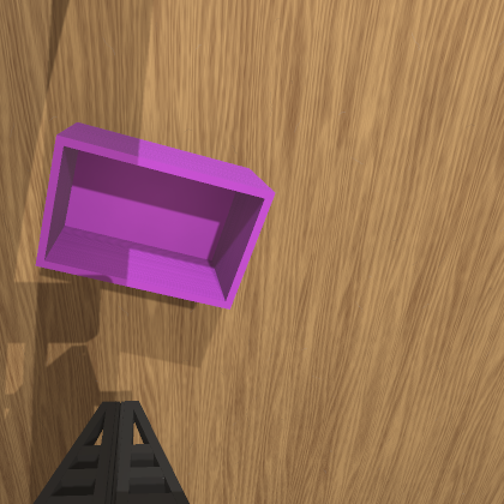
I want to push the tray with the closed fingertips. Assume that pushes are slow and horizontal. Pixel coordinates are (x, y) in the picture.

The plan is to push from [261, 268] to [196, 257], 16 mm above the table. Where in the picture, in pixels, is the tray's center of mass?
[151, 210]

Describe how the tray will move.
It slides, and turns clockwise by about 15° (seen from above).
